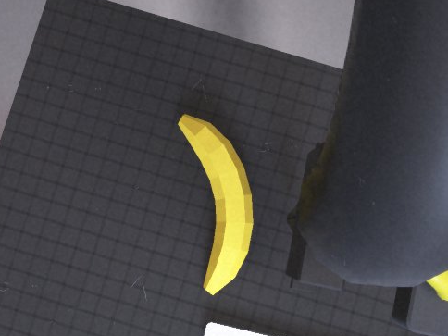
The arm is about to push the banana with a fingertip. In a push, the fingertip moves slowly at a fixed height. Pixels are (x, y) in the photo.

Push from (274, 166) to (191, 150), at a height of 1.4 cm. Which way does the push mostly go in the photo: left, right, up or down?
left

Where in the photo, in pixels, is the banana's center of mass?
(224, 199)

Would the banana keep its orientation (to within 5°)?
No.
